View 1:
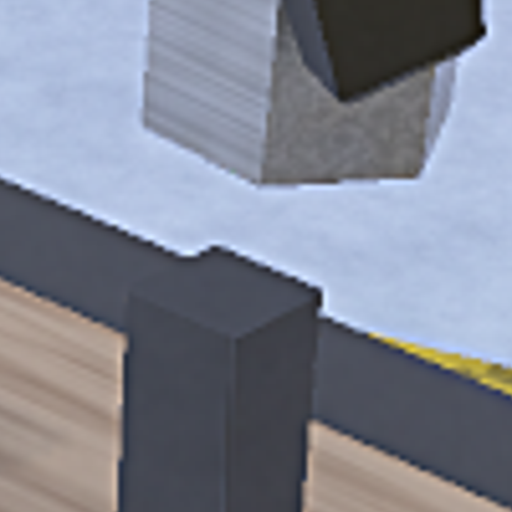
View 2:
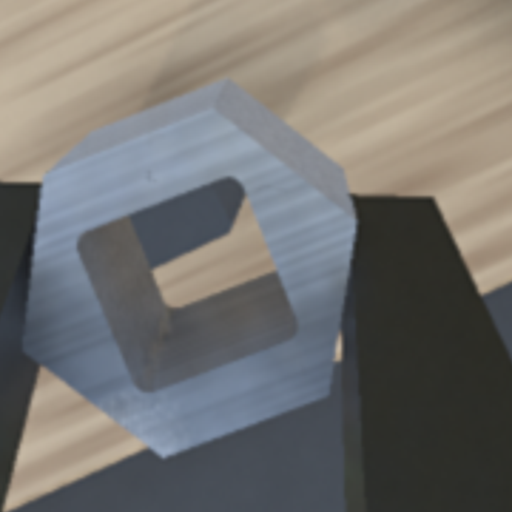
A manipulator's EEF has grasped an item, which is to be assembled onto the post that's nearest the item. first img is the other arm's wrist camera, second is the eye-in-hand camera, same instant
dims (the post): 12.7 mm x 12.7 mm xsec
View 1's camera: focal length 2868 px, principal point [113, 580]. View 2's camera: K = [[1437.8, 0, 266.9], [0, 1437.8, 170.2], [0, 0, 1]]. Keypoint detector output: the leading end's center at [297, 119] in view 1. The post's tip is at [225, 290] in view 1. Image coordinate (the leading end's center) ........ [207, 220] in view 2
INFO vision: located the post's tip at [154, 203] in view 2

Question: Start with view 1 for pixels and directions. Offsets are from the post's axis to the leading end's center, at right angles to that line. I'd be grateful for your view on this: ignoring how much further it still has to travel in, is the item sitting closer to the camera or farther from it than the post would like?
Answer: closer

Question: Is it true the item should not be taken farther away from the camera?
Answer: No

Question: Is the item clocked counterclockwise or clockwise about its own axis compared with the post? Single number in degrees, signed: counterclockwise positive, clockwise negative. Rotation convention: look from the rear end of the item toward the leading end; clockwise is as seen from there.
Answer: -4

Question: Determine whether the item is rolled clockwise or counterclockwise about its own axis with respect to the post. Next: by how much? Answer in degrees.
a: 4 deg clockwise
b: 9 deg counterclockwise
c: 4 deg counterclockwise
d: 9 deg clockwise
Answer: a

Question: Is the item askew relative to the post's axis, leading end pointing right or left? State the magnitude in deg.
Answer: 1 deg left
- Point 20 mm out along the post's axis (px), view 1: [239, 76]
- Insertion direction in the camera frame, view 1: [-0.04, 0.84, 0.55]
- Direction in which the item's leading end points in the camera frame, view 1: [-0.06, 0.81, 0.58]
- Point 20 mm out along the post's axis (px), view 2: [124, 241]
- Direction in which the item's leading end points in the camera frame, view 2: [0.02, -0.15, 0.99]
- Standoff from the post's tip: 19 mm
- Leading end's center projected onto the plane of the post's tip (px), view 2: [225, 186]
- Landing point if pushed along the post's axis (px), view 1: [280, 326]
